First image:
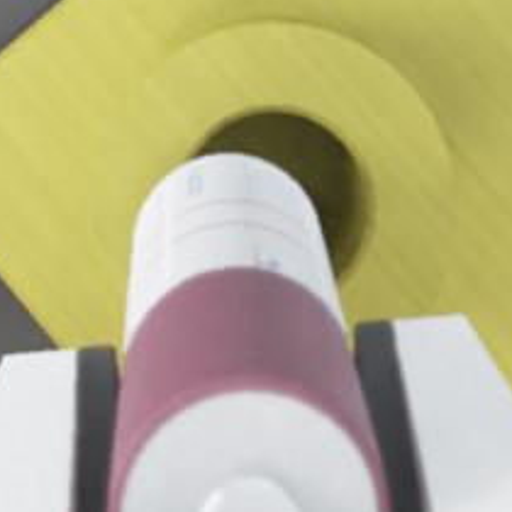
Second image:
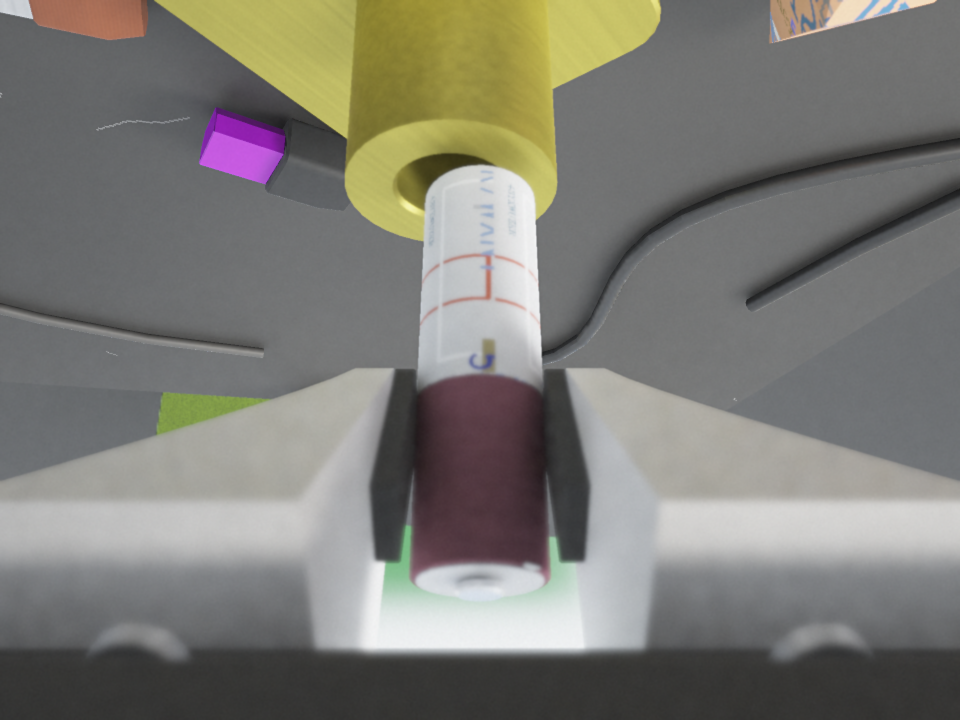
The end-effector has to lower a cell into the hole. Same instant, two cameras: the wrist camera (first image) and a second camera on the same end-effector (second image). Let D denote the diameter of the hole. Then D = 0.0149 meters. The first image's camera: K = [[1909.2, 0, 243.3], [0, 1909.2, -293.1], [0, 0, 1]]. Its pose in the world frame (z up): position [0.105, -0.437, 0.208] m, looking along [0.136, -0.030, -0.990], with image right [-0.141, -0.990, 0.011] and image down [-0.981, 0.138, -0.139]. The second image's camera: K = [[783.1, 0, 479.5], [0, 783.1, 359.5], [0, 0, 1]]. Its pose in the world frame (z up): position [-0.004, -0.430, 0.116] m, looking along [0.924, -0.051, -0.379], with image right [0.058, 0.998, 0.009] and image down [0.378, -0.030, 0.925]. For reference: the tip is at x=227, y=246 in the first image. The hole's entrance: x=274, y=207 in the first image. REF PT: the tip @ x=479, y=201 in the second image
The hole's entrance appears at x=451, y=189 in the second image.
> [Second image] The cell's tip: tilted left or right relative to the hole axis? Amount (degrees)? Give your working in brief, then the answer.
Tip at x=479, y=201
50 mm back along its center line: x=479, y=582
If it were straight, that would be at x=484, y=594
The difference has a component of 5.1 px left
At about 9.58 px/mm, that's 5.1 / 9.58 = 0.5 mm
Its back end leans asin(0.5 / 50) = 1° that way, so its tip points right
=> 1 degree right

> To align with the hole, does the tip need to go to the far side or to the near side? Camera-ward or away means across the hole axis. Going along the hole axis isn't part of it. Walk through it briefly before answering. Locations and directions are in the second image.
Tip at x=479, y=201, hole at x=451, y=189
Gap along the axis ≈ 3.5 mm
Pushed straight in, it lands at x=479, y=179
Its miss has a component of 9.5 px to the near side
Scale that way ≈ 4.33 px/mm
Offset = 9.5 / 4.33 = 2.2 mm
=> Far side

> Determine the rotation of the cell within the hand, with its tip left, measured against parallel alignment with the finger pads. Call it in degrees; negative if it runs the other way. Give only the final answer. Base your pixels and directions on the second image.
0

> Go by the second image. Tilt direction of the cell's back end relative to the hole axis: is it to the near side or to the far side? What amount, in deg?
8 degrees to the near side
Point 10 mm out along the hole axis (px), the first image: x=278, y=224
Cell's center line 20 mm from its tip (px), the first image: x=234, y=330
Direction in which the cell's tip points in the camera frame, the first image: [-0.03, 0.01, 1.00]
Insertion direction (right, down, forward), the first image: [-0.01, 0.14, 0.99]
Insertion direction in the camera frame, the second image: [-0.01, -0.93, 0.38]
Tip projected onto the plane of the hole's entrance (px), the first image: x=227, y=240
